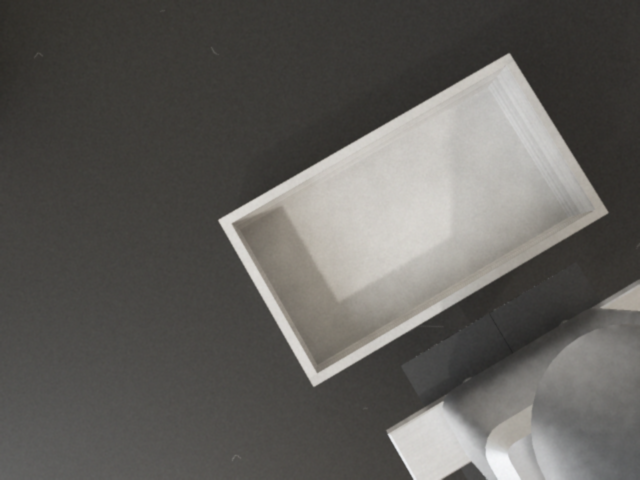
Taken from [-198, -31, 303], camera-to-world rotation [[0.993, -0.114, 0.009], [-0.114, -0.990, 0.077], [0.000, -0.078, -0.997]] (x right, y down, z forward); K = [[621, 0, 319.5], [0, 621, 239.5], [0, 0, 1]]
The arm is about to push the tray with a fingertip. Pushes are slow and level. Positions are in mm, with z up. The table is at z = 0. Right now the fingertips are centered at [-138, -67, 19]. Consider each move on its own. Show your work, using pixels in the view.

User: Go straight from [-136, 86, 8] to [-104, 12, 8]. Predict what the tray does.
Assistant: Center of mass: [406, 221]
Path: [418, 35] to [504, 176]
Looking along the push, its line passes 52 mm left of the center of mass.
Pushing on the left turns it clockwise.
Answer: It slides, and turns clockwise by about 30° (seen from above).

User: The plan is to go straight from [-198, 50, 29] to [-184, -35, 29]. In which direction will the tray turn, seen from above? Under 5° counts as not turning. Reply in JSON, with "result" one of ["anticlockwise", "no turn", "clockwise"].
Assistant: Center of mass: [406, 221]
Path: [298, 107] to [352, 292]
Looking along the push, its line passes 35 mm right of the center of mass.
Pushing on the right turns it counterclockwise.
Answer: {"result": "anticlockwise"}

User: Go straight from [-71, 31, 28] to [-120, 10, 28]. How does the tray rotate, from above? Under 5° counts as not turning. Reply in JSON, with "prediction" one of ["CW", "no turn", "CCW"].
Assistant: Center of mass: [406, 221]
Path: [584, 117] to [481, 177]
The line of the push goes through the center of mass.
That leaves almost no lever to turn it.
Answer: {"prediction": "no turn"}
